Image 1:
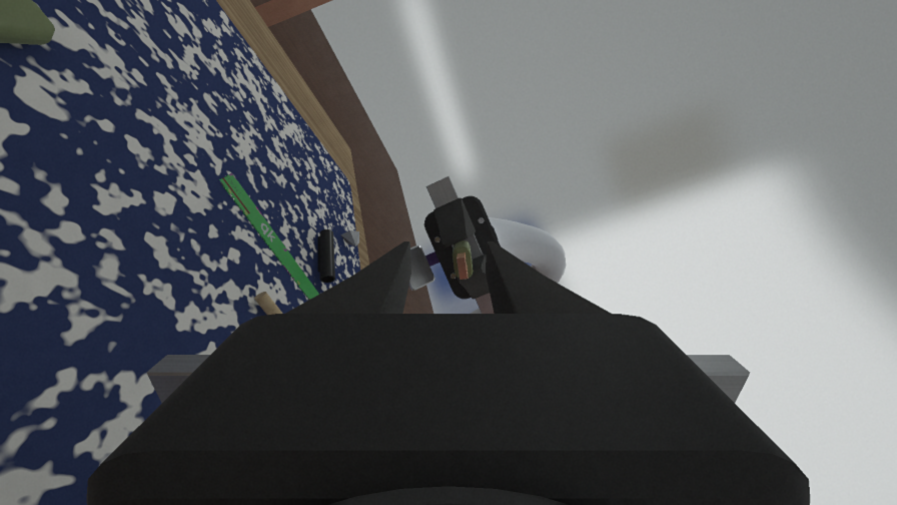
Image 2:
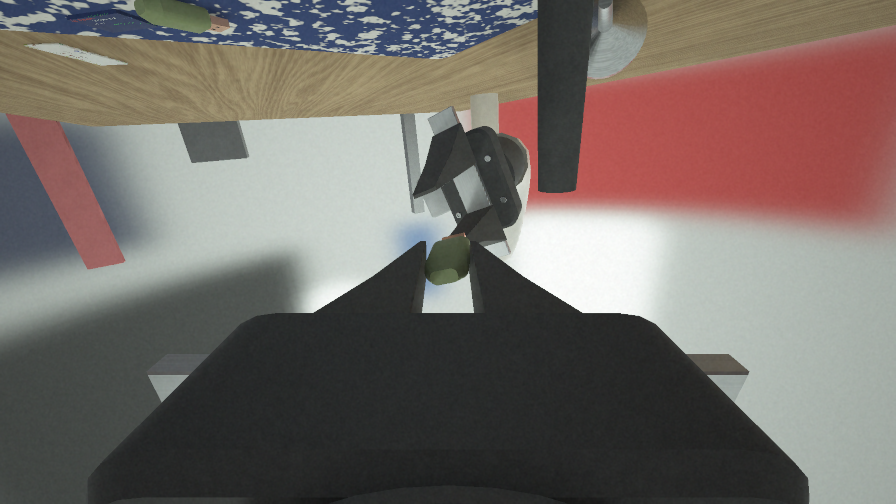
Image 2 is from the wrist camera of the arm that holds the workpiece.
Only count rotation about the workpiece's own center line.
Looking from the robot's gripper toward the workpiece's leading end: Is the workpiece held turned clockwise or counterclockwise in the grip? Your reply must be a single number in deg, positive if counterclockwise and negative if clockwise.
16

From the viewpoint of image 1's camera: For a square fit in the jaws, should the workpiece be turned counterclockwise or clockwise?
Counterclockwise

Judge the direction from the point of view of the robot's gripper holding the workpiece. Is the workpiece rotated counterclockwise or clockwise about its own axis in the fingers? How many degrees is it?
16° counterclockwise

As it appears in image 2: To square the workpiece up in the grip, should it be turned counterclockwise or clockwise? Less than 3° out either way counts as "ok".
Clockwise
